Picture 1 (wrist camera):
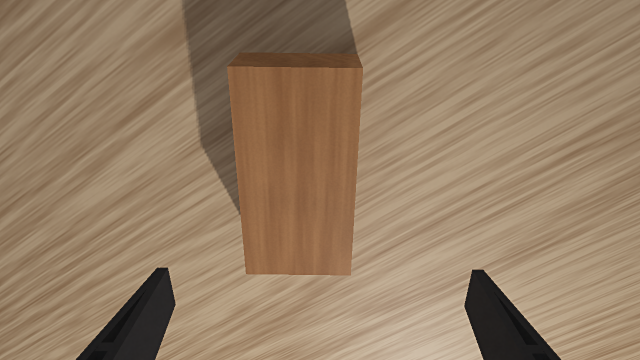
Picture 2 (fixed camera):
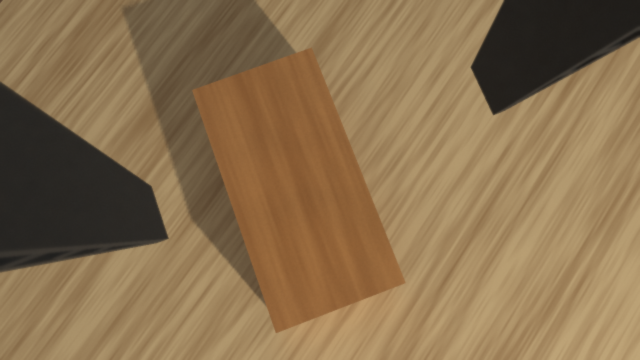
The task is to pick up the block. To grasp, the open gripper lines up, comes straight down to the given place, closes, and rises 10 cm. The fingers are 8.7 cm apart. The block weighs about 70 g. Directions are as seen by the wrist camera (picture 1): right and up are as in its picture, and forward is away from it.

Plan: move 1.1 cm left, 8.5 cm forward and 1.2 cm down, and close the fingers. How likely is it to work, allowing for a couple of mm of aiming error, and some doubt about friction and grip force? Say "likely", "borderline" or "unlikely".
borderline
